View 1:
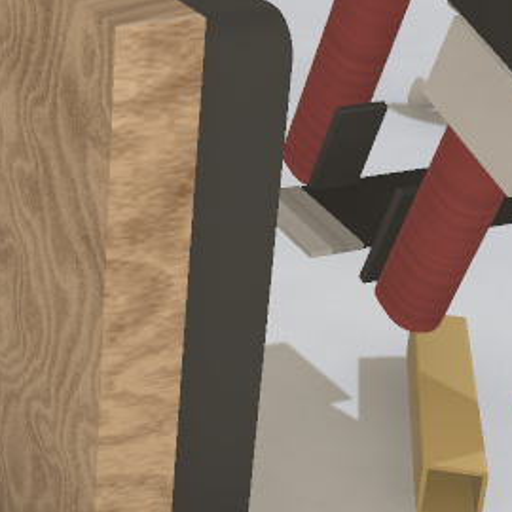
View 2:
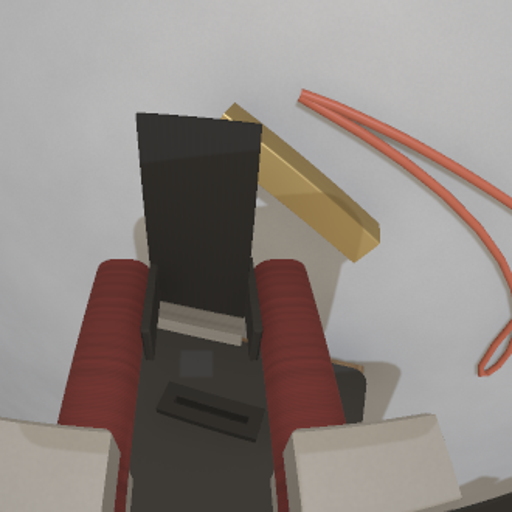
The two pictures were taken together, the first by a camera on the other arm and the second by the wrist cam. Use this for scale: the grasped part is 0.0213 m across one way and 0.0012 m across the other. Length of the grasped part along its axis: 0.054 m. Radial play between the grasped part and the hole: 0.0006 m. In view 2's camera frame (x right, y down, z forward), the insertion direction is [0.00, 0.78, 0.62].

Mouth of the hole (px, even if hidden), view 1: [132, 243]
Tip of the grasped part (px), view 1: [278, 224]
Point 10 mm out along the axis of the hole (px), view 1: [188, 234]
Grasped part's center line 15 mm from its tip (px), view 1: [355, 212]
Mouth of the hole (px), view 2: [210, 409]
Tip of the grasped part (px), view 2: [198, 335]
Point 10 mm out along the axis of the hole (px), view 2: [211, 392]
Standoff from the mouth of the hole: 29.5 mm
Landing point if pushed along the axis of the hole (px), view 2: [199, 395]
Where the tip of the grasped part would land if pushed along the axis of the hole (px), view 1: [119, 249]
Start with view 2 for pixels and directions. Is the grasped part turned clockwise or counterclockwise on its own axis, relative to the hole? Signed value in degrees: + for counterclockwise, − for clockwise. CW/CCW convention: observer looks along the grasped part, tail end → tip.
4
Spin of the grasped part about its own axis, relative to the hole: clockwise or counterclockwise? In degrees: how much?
4° counterclockwise
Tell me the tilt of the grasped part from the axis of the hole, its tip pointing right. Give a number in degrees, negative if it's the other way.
0
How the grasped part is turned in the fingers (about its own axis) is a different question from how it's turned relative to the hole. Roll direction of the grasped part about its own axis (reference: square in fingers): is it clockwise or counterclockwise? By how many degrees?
16° clockwise
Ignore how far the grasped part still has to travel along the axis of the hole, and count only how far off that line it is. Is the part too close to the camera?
No.
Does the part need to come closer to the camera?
Yes.
